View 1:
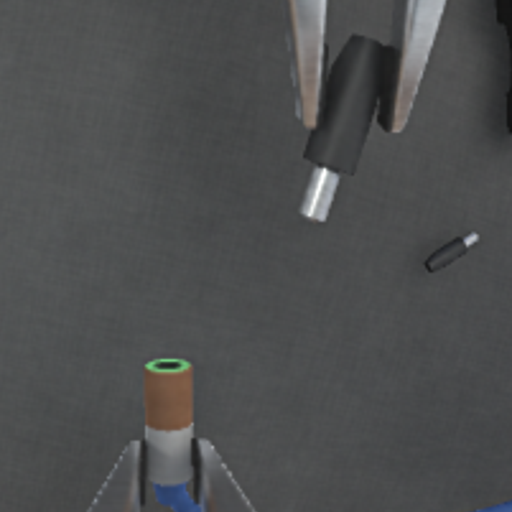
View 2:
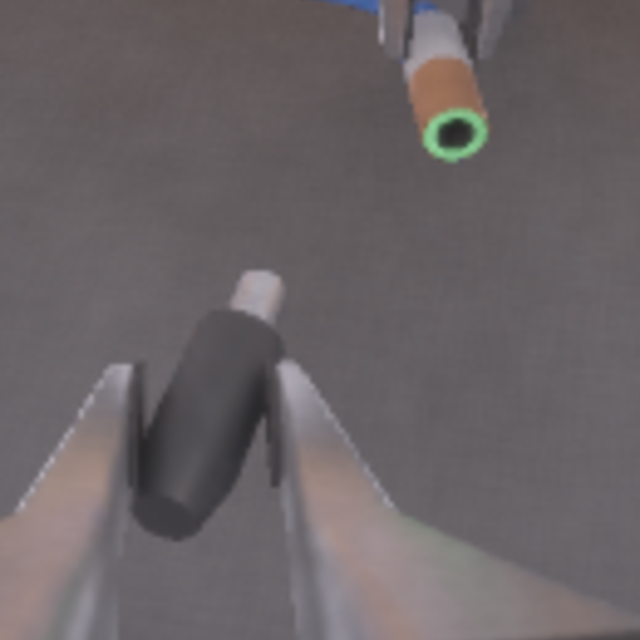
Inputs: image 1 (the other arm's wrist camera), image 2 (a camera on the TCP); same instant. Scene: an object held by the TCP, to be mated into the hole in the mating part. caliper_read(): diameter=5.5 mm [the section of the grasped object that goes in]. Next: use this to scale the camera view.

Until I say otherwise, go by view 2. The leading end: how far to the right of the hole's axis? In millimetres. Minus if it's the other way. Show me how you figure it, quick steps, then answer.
Leading end at (264, 283), hole at (455, 134)
Gap along the axis ≈ 28.4 mm
Pushed straight in, it lands at (255, 133)
Its miss has a component of 197.6 px to the left
Scale that way ≈ 7.29 px/mm
Offset = 197.6 / 7.29 = 27.1 mm
So: -27.1

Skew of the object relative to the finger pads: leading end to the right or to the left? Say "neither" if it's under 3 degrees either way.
Right

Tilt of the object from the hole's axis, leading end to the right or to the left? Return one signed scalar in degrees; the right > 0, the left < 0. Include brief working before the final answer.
Leading end at (264, 283)
30 mm back along its center line: (186, 467)
If it were straight, that would be at (275, 494)
The difference has a component of 81.2 px to the left
At about 9.89 px/mm, that's 81.2 / 9.89 = 8.2 mm
Its tail end leans asin(8.2 / 30) = 16° that way, so its leading end points to the right
So: 16

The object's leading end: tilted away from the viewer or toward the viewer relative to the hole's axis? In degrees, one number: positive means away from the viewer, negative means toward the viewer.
9

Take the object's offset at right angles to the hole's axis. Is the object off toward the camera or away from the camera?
toward the camera

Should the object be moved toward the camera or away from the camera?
away from the camera

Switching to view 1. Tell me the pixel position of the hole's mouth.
(167, 365)

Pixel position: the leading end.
(310, 220)

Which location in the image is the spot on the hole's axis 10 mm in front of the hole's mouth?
(167, 316)

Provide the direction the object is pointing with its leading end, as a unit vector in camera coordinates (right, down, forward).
[-0.28, 0.91, 0.29]

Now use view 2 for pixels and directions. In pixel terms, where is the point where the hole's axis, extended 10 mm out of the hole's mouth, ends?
(468, 182)

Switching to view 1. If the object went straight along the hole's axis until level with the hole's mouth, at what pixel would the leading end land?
(306, 363)
